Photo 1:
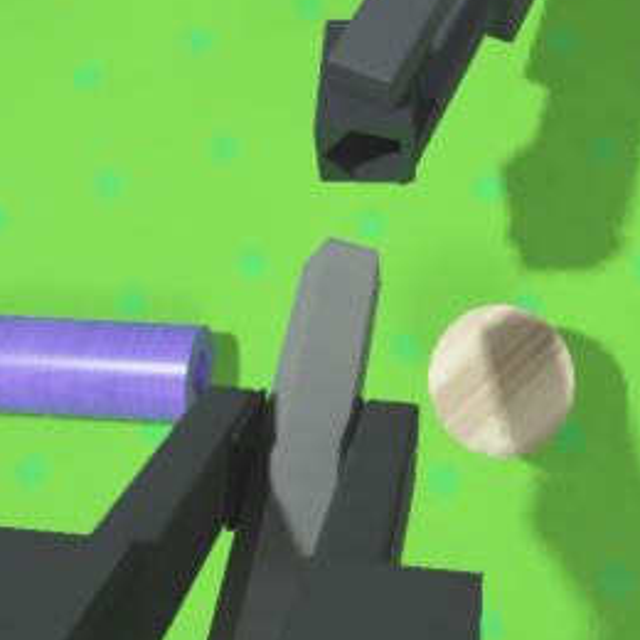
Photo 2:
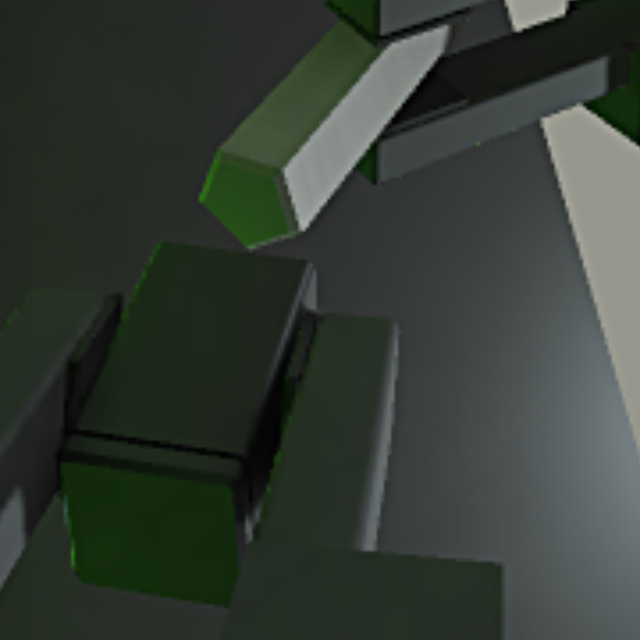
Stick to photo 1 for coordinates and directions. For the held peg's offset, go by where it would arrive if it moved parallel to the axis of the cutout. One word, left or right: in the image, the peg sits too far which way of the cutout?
left
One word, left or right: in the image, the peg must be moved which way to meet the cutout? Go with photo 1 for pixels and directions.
right
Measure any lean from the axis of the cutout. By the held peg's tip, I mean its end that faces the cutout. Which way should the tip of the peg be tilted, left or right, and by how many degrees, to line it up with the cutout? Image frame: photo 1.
Left, 6 degrees
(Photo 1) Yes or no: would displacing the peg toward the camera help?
Yes
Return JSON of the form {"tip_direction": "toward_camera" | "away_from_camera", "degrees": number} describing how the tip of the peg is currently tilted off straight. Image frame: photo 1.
{"tip_direction": "away_from_camera", "degrees": 12}
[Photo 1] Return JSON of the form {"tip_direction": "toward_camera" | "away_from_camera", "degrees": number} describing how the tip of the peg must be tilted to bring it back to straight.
{"tip_direction": "toward_camera", "degrees": 12}
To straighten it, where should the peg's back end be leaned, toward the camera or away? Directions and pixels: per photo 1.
It should be leaned away from the camera.
